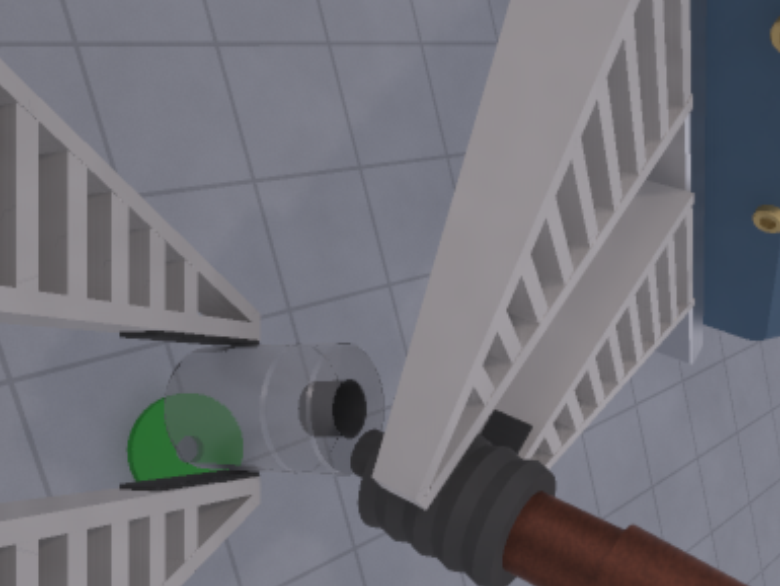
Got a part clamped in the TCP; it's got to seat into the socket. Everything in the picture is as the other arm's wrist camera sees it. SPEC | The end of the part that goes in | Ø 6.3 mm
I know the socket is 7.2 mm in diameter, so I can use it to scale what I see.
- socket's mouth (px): [350, 409]
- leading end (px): [365, 451]
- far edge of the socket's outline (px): [366, 410]
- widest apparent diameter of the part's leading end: 50 px
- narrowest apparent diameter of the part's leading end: 25 px
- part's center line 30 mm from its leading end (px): [578, 557]
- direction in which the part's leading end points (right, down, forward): [-0.84, -0.36, 0.41]
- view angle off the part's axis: 61°
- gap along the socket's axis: 1.9 mm
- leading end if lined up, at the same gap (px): [362, 409]
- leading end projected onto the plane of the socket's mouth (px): [352, 450]

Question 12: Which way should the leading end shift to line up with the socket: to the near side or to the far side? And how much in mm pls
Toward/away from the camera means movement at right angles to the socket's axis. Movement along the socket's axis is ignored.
near side, 0.9 mm

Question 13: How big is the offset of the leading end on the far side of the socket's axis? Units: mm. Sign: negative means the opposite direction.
0.9

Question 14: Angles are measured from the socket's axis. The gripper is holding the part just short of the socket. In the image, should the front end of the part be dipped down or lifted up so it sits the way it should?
down

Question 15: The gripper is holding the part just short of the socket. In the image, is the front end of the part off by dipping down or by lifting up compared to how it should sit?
up

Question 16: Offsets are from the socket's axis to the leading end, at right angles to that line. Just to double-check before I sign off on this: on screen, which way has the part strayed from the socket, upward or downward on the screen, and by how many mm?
Downward, 5.3 mm

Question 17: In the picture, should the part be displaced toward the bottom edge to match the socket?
No
